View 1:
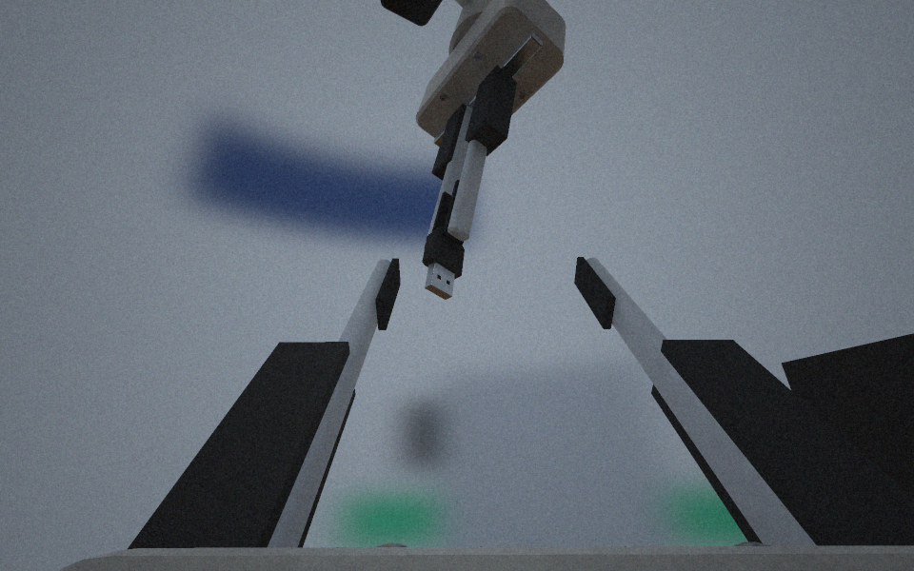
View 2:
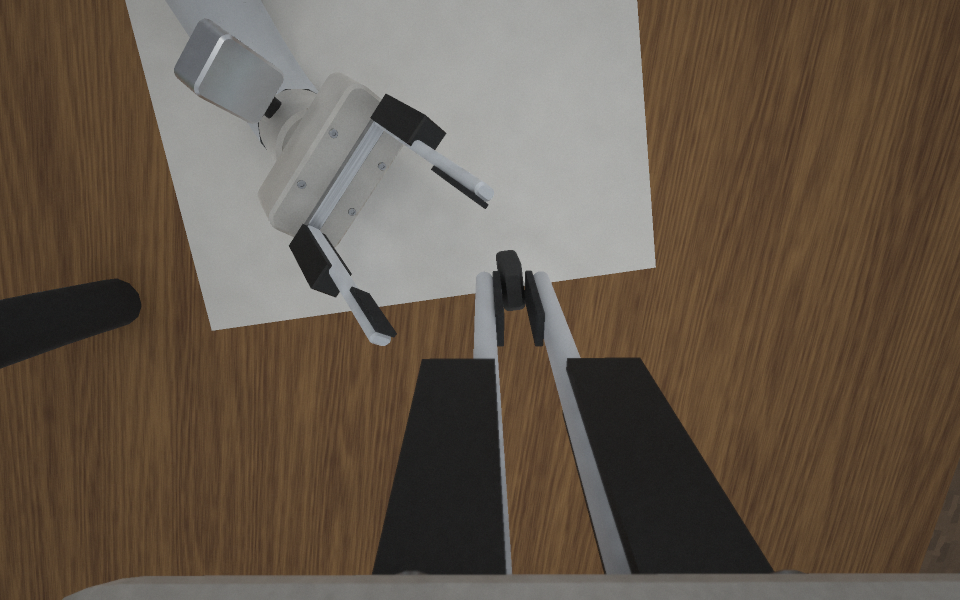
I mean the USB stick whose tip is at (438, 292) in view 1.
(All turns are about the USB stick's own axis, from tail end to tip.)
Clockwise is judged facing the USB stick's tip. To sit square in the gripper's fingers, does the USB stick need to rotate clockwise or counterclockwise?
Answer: counterclockwise
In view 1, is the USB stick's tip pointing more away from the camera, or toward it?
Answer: toward
